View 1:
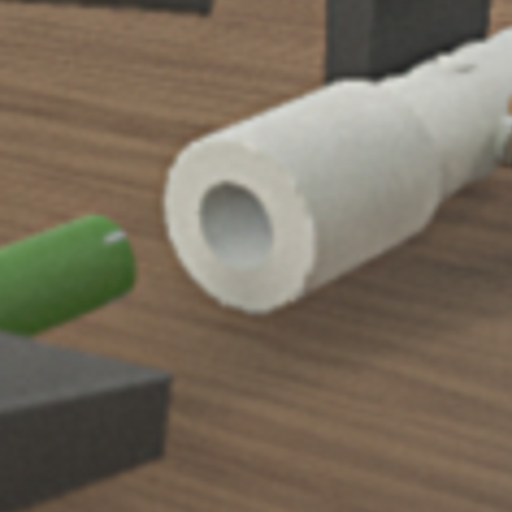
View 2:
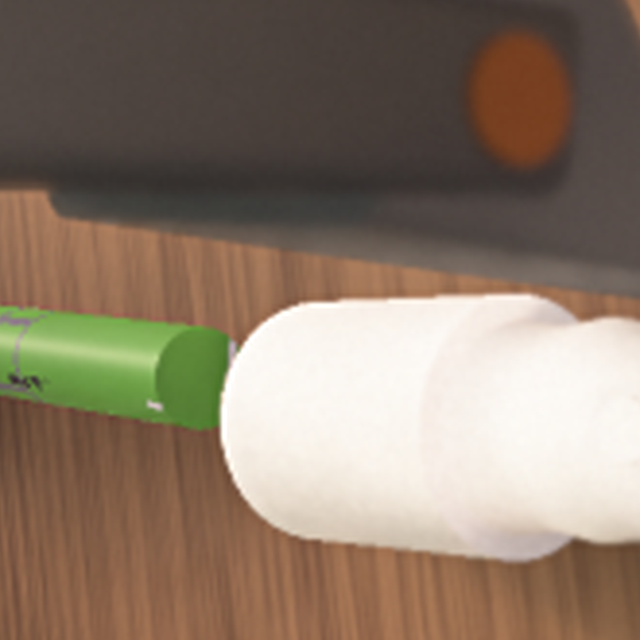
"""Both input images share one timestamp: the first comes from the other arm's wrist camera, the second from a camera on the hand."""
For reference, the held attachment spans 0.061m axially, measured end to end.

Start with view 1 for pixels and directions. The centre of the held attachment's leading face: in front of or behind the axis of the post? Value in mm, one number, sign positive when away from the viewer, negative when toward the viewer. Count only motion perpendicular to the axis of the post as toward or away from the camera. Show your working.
View 1: leading end at (235, 225), post at (104, 257)
View 2: leading end at (324, 421), post at (202, 378)
Let g be the gap along the axis, d the offset away from view 1's camera, and s the offset downward in view 1
s ≈ 1.9 mm
In view 1 it looks 13.0 mm out along the axis: 0.78 g - 0.63 d + 0.01 s = 13.0
In view 2 it looks 2.0 mm across the axis (down is positive): -0.86 d + 0.51 s = 2.0
Solving: g = 15.7 mm, d = -1.2 mm
Final answer: -1.2
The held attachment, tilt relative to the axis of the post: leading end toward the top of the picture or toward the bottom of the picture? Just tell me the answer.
down
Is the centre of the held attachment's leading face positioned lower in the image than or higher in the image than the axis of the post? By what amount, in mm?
lower, 1.9 mm
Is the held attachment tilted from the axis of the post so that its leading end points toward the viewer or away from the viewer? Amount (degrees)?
toward, 4°
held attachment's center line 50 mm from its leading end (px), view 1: (498, 99)
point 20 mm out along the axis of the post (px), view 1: (249, 199)
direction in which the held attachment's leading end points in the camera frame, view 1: [-0.73, 0.28, -0.63]
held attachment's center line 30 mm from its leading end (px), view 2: (604, 430)
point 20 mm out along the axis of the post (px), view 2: (351, 399)
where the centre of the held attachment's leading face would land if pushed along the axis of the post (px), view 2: (210, 403)
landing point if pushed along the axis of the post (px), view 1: (119, 273)
